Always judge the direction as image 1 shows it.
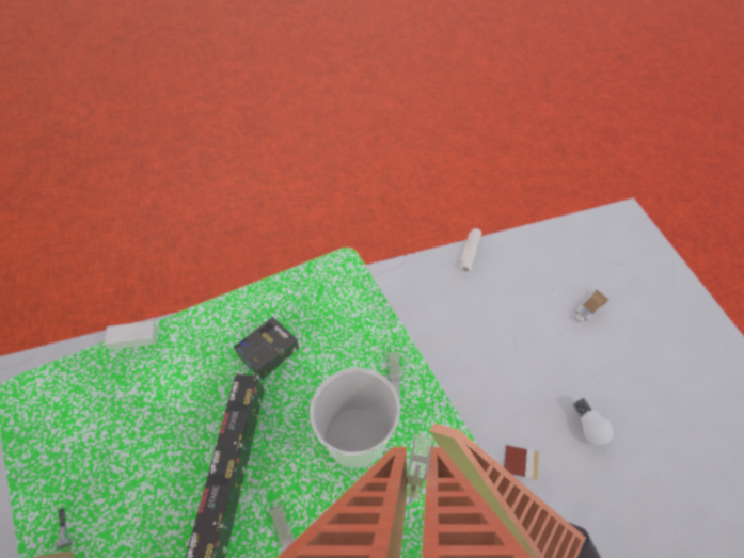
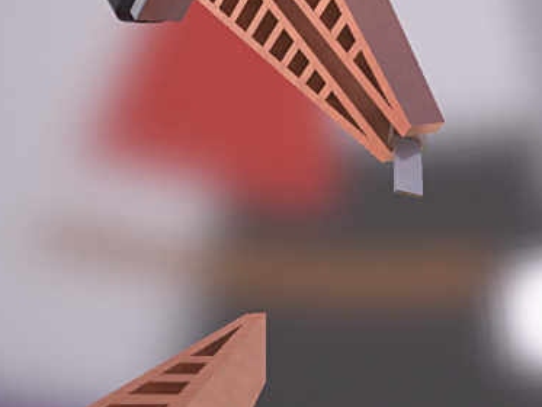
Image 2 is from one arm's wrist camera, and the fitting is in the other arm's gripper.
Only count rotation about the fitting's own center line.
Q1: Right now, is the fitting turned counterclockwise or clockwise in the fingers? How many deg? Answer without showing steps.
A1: Clockwise, 11.2°
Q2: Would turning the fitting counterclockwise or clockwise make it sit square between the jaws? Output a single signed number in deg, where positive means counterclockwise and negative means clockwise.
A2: +11.2
